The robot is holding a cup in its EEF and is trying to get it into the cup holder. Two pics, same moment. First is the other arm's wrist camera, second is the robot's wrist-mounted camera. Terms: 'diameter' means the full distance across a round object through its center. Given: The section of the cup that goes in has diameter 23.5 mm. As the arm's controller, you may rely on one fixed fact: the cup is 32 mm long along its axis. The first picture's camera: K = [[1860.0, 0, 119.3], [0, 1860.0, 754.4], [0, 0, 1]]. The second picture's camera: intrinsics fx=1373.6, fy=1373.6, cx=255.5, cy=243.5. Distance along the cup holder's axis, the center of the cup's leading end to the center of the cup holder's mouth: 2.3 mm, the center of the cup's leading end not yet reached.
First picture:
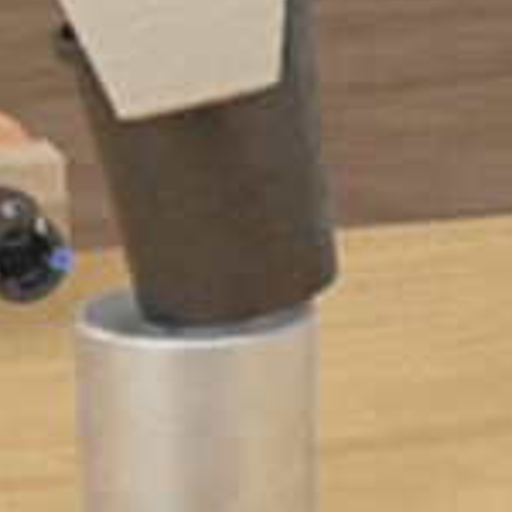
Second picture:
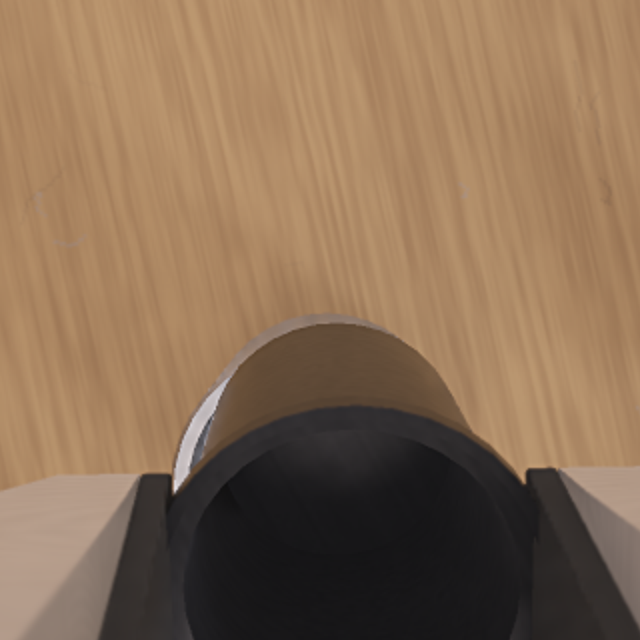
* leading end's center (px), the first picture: (238, 289)
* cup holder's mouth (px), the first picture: (193, 307)
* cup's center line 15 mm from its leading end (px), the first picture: (212, 160)
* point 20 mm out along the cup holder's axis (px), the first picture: (190, 130)
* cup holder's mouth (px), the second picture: (319, 493)
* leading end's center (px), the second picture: (335, 443)
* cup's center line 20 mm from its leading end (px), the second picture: (345, 532)
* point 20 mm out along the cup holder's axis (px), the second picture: (313, 544)
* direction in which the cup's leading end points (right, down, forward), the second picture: [0.02, -0.21, 0.98]
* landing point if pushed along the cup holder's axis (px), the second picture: (335, 439)
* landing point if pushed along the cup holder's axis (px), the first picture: (238, 309)

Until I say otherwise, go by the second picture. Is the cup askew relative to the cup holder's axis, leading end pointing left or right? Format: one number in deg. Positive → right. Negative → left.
-3

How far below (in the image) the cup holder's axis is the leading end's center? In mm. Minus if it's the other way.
-5.2

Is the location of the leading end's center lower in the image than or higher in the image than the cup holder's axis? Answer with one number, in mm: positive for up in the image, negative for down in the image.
5.2

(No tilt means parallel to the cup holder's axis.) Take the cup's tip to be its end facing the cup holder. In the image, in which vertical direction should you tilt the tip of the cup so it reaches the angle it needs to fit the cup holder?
Down

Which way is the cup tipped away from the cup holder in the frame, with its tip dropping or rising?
rising

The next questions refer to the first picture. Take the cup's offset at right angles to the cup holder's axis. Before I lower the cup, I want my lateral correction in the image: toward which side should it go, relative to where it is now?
The left.

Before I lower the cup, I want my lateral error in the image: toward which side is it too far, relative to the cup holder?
The right.
